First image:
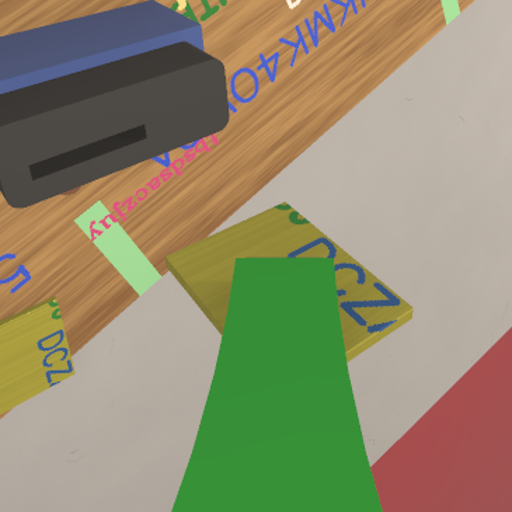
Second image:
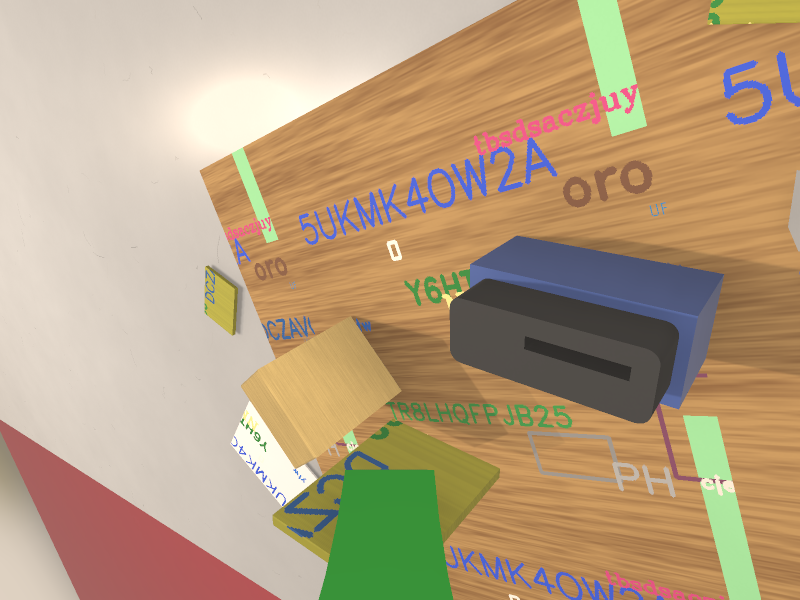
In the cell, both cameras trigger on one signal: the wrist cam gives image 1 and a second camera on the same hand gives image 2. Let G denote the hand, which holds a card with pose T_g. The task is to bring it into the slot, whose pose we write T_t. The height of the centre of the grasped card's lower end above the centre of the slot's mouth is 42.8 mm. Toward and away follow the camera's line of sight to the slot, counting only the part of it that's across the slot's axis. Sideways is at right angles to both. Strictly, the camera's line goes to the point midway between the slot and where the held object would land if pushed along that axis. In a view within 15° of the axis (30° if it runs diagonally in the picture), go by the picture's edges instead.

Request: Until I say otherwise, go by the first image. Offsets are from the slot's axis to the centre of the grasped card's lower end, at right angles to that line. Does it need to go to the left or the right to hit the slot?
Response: left
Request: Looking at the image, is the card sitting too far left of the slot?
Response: No
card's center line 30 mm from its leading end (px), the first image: (342, 345)
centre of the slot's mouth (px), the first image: (91, 151)
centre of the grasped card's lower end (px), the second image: (443, 445)
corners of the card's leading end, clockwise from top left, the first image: (164, 255), (284, 201), (284, 210), (165, 265)
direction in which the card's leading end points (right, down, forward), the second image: [0.60, -0.34, 0.72]
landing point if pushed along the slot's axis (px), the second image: (541, 349)
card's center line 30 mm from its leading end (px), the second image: (335, 549)
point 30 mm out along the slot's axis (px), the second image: (514, 424)
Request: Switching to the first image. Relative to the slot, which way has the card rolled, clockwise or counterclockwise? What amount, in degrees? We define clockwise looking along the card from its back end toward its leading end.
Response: clockwise, 2°
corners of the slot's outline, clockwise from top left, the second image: (524, 336), (631, 367), (629, 381), (524, 349)
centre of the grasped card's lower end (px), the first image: (228, 231)
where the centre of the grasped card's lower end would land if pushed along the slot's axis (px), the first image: (126, 136)
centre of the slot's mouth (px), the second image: (574, 357)
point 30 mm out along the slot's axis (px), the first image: (152, 217)
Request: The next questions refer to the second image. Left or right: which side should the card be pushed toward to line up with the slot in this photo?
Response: right
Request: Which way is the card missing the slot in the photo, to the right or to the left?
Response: It's missing it to the left.
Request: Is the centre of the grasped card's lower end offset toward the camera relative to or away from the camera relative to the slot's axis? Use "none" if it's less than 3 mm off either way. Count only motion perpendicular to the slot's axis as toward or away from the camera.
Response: away
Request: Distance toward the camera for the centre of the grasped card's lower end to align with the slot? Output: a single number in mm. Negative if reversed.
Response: 5
